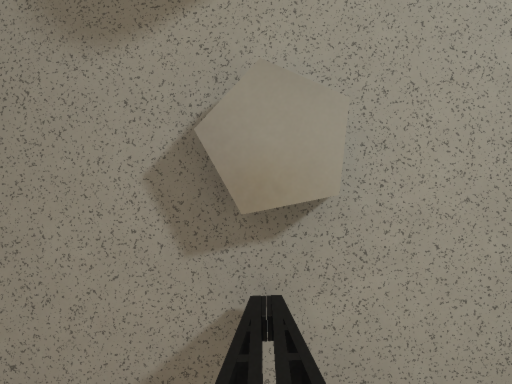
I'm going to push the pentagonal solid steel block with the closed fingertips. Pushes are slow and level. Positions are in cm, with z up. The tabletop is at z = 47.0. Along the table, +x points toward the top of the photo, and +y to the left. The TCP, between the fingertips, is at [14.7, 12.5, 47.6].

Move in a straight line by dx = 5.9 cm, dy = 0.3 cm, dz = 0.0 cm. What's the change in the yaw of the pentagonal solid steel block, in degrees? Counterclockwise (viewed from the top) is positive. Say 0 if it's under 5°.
-15

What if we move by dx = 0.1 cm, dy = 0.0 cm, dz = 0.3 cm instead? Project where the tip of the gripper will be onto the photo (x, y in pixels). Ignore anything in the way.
[266, 306]
